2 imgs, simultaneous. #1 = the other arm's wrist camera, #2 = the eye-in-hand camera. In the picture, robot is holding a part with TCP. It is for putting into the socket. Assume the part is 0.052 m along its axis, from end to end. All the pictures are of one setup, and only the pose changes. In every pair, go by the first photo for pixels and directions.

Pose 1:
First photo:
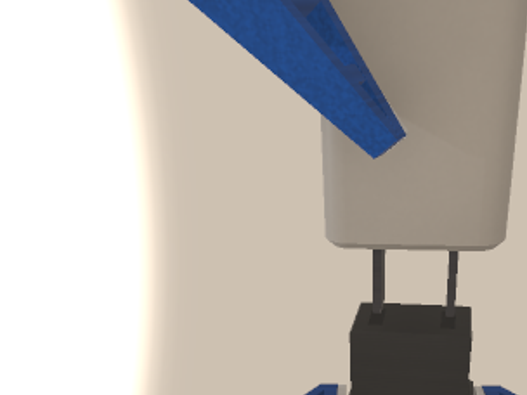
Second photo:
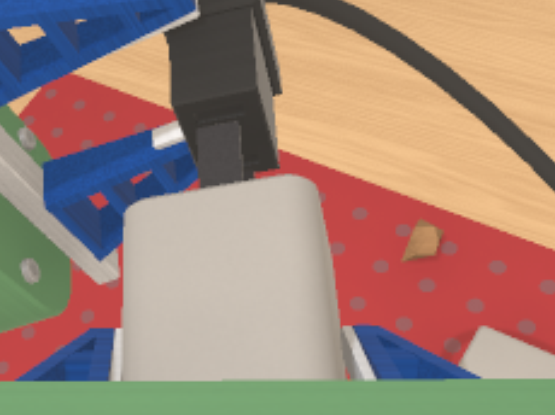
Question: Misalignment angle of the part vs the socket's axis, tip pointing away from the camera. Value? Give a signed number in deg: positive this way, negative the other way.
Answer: 0.0
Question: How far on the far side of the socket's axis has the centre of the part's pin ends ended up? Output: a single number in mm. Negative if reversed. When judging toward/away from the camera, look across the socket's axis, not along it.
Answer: 0
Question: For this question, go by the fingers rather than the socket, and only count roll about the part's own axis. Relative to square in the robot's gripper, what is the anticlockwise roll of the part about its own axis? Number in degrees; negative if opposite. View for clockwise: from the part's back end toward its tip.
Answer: 14.7
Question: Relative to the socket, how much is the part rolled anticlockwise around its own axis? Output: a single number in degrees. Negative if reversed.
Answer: 0.0

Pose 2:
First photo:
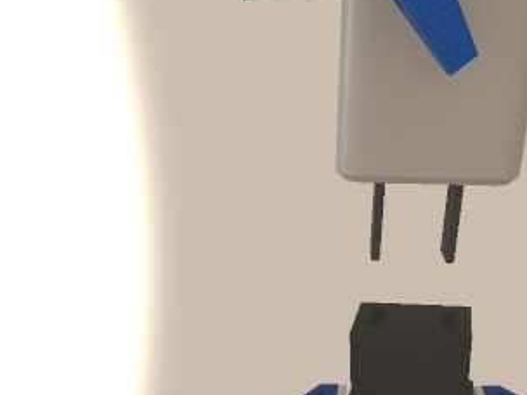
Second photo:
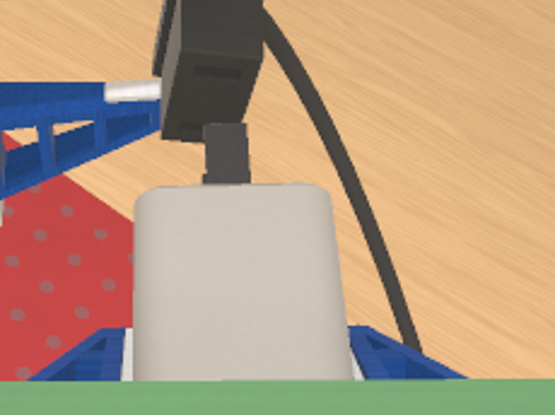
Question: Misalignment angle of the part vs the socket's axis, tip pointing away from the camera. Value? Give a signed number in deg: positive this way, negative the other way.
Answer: -1.7
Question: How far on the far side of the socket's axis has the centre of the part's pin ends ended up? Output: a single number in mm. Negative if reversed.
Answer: 2
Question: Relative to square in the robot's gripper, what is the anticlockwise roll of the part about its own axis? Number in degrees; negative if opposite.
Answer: 0.0
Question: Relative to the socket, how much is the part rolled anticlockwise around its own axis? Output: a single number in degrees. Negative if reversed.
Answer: 9.6

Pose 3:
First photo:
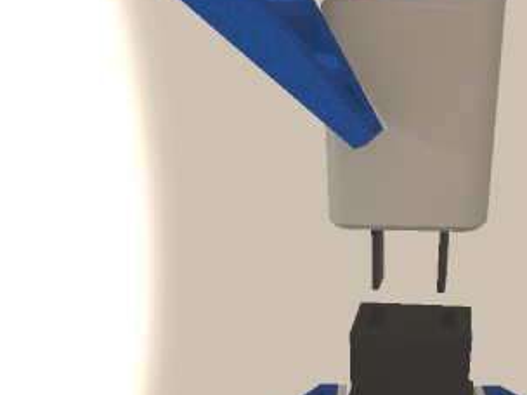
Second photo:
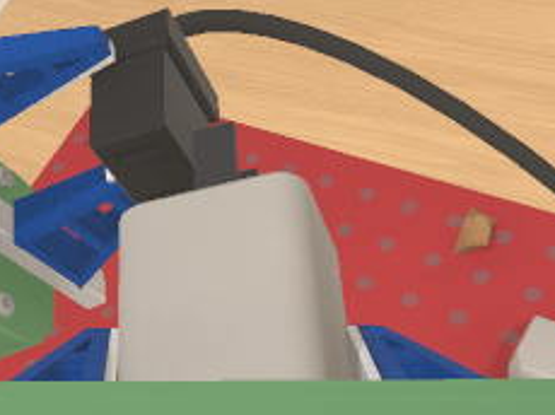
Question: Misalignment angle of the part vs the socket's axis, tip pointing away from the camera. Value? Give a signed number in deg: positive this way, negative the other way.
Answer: 0.0
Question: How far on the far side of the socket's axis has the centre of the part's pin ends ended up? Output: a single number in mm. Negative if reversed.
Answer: 13
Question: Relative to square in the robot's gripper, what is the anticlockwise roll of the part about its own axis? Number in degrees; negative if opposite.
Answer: 20.5
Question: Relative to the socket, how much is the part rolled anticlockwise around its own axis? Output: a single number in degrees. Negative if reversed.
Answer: -1.9

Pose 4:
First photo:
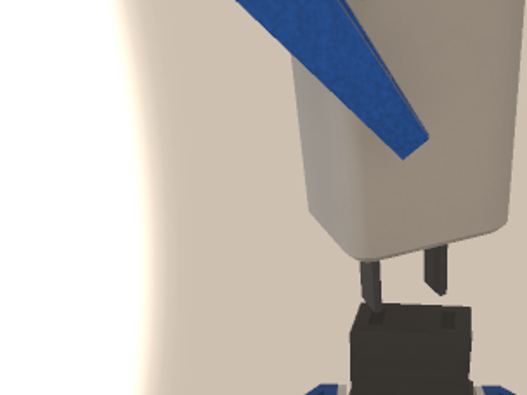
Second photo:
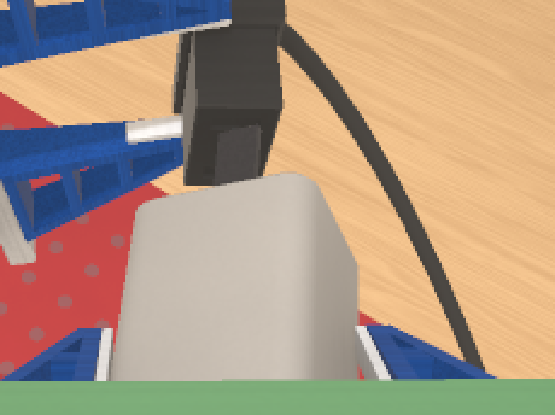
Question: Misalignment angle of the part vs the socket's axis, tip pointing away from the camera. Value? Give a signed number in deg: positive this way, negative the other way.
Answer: 6.8
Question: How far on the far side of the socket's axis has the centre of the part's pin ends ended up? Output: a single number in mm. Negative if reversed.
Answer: 4
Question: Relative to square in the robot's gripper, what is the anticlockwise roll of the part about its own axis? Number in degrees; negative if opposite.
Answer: 24.5
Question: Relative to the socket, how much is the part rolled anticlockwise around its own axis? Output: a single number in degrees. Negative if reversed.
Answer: 29.4

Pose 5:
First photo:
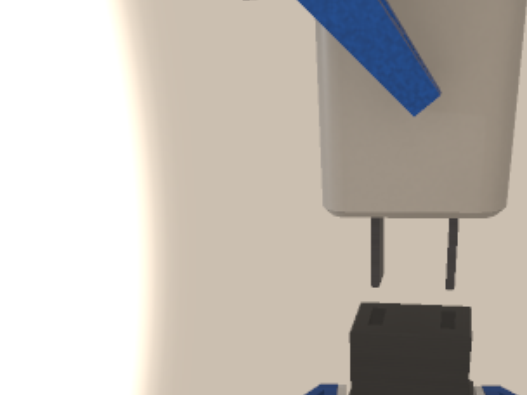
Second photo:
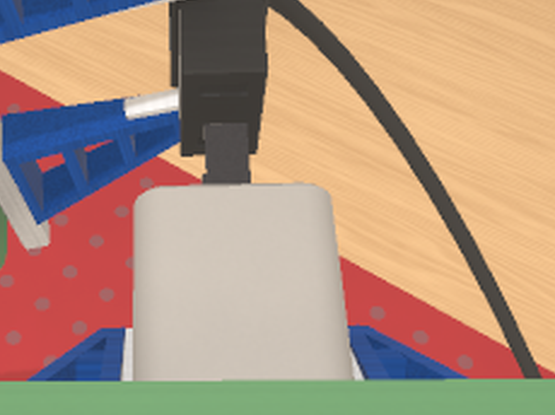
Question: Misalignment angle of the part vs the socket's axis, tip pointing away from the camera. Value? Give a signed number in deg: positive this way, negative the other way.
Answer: 0.0
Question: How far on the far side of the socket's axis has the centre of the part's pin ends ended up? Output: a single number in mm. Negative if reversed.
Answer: 0
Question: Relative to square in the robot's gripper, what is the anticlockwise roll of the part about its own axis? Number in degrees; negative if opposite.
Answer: 0.0
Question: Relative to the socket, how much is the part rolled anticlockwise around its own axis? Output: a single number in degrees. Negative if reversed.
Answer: 0.0

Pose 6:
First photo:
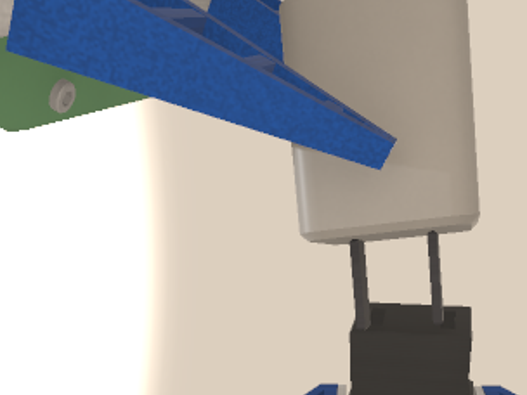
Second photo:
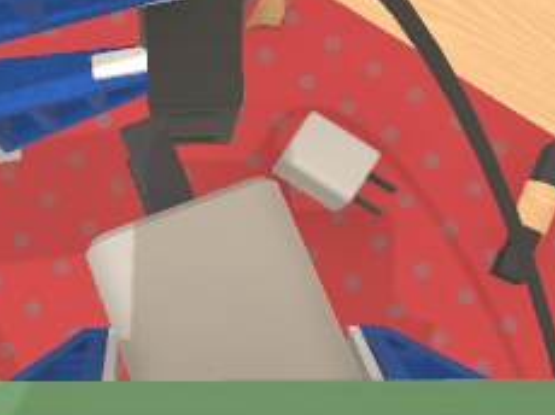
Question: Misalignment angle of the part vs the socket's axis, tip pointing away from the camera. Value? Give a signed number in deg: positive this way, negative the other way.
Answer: -20.6
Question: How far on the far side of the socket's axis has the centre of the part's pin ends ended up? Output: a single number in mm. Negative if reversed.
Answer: -7
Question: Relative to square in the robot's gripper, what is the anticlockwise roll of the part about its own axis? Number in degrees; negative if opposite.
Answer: 1.3
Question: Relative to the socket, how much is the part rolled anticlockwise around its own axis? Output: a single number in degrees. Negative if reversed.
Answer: 0.0
